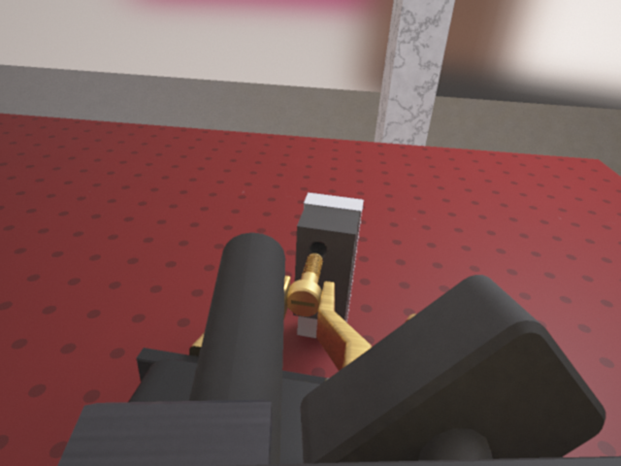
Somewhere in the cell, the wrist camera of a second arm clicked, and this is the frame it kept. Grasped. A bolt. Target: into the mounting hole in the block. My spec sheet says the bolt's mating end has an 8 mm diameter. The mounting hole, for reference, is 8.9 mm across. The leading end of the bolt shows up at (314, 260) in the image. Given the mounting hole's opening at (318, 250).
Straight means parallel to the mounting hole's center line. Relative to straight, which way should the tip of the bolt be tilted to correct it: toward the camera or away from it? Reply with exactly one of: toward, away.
toward

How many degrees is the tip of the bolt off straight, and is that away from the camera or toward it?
3°, away from the camera

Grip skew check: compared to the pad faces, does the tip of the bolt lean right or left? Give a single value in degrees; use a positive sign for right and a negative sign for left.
0

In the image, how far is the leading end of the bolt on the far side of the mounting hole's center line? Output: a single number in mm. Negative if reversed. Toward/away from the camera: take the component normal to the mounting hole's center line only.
+0.2
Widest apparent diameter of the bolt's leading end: 15 px
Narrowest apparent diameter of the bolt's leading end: 13 px
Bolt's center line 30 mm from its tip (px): (305, 296)
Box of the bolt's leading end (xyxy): [307, 253, 322, 266]
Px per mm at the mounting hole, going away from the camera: 1.6
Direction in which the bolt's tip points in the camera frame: [0.15, -0.47, 0.87]
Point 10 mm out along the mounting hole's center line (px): (314, 261)
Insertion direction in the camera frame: [0.18, -0.51, 0.84]
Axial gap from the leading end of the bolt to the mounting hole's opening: 8.7 mm
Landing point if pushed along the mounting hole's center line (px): (317, 250)
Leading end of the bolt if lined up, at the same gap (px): (315, 259)
